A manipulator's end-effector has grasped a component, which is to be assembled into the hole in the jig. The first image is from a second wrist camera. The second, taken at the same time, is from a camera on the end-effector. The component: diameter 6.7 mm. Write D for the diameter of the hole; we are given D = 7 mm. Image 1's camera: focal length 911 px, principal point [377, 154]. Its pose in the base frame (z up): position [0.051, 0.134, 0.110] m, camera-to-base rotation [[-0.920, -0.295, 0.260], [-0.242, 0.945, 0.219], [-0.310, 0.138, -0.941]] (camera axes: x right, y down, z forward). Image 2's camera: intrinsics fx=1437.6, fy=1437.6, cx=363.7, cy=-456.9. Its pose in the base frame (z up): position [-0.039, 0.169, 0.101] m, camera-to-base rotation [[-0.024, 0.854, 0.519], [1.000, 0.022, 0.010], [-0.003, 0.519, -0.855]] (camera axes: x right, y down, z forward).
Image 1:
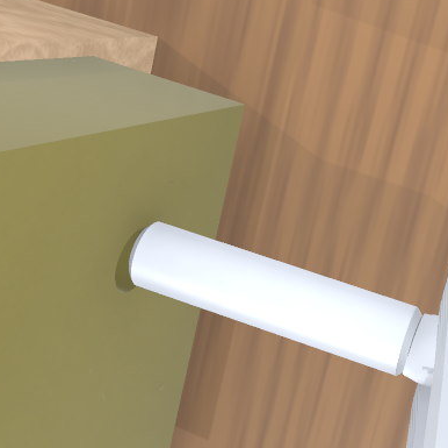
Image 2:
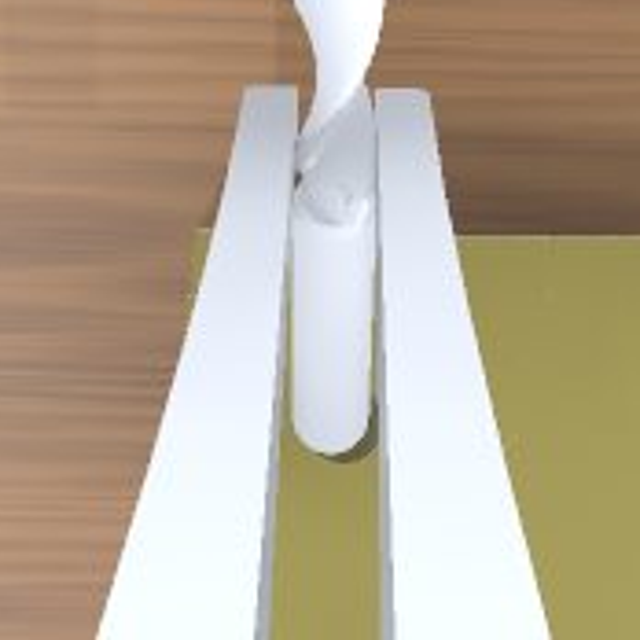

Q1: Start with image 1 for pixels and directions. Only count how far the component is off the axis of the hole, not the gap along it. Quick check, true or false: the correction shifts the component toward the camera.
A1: False
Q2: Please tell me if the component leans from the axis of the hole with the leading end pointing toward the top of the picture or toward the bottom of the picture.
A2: Down
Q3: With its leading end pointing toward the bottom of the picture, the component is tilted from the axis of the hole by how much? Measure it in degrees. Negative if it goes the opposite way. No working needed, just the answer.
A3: 1.9
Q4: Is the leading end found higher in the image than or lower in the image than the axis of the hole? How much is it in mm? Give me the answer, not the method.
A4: 1.0 mm higher
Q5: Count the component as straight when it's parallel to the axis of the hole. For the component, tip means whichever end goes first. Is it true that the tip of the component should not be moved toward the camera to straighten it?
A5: Yes
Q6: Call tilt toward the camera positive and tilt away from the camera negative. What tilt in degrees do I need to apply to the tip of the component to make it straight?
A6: -3.8°
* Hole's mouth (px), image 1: [135, 259]
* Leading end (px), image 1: [142, 251]
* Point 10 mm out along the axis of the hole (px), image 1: [221, 292]
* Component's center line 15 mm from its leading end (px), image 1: [279, 297]
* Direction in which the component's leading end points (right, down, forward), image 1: [-0.94, -0.28, 0.19]
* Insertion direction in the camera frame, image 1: [-0.92, -0.30, 0.26]
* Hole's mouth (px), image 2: [344, 421]
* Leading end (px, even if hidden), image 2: [330, 419]
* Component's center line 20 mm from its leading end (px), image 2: [333, 270]
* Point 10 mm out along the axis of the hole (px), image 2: [346, 358]
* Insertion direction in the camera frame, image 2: [-0.02, 0.85, 0.52]
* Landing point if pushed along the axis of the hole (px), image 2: [330, 423]
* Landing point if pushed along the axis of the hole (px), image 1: [136, 249]
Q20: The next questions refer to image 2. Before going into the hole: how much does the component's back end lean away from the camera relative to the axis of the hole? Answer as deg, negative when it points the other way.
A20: 4.2
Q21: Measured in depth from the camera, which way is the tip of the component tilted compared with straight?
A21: Toward the camera
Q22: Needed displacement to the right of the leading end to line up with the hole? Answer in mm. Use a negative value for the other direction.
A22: 1.2
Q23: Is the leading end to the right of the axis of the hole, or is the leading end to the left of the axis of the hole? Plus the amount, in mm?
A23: 1.2 mm left
